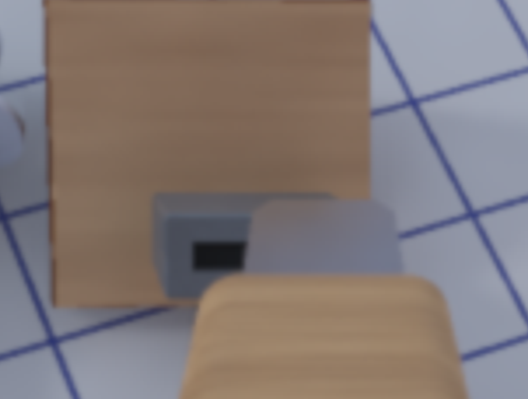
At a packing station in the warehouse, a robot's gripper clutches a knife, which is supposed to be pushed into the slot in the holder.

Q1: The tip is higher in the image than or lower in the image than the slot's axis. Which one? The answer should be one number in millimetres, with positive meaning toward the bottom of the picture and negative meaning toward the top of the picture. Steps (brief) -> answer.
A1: Tip at (323,202), slot at (267,256)
Gap along the axis ≈ 7.1 mm
Pushed straight in, it lands at (316,197)
Its miss has a component of 57.9 px toward the top of the picture
Scale that way ≈ 8.1 px/mm
Offset = 57.9 / 8.1 = 7.1 mm
Final answer: -7.1
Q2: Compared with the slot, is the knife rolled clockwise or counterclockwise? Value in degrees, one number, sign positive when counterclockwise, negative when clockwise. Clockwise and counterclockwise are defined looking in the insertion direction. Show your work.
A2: Across its tip, its midline runs from (271,202) to (376,201)
Matched to the slot, that would run from (271,201) to (376,202)
So it's rolled about 1° counterclockwise
Final answer: 1
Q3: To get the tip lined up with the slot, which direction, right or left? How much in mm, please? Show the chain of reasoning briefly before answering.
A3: Tip at (323,202), slot at (267,256)
Gap along the axis ≈ 7.1 mm
Pushed straight in, it lands at (316,197)
Its miss has a component of 48.8 px right
Scale that way ≈ 8.02 px/mm
Offset = 48.8 / 8.02 = 6.1 mm
Final answer: left, 6.1 mm
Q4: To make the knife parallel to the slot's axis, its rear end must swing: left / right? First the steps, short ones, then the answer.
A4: Tip at (323,202)
50 mm back along its center line: (323,323)
If it were straight, that would be at (394,243)
The difference has a component of 68.7 px left
At about 10.57 px/mm, that's 68.7 / 10.57 = 6.5 mm
Its rear end leans asin(6.5 / 50) = 7° that way, so its tip points right
Final answer: right
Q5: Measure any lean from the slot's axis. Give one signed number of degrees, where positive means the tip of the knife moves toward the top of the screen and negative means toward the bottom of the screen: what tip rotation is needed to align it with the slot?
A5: -9
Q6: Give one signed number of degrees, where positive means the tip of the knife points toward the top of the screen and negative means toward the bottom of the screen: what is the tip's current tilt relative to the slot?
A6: 9
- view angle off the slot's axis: 8°
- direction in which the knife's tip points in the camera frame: [-0.01, -0.36, 0.93]
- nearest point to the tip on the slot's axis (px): (273,262)
